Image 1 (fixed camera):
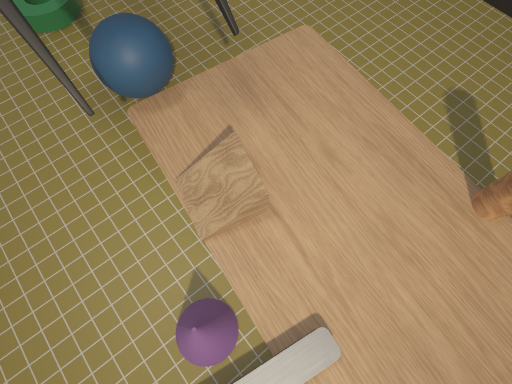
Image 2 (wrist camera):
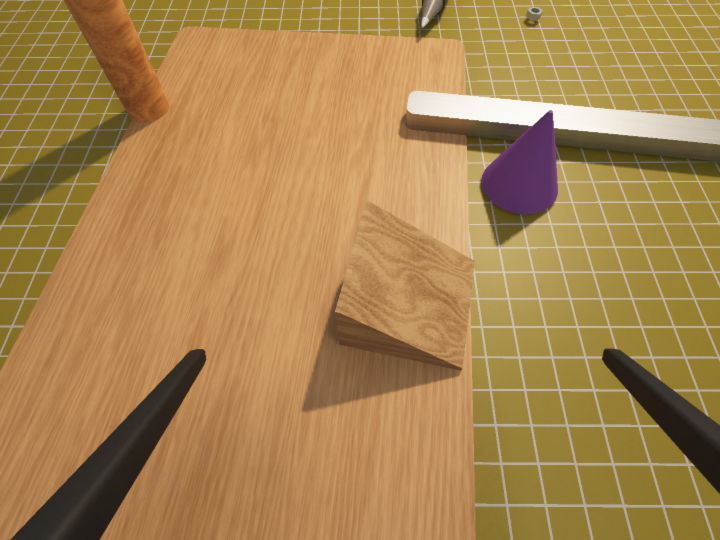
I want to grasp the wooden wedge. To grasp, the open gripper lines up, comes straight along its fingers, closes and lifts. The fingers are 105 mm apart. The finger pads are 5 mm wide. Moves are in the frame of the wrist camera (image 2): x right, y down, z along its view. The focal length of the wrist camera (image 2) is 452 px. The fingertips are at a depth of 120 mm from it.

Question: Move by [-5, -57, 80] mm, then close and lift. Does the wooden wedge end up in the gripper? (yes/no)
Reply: no

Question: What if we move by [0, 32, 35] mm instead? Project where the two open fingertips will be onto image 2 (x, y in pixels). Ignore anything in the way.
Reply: [240, 428] and [547, 428]

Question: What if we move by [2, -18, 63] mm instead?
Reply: [264, 281] and [524, 280]
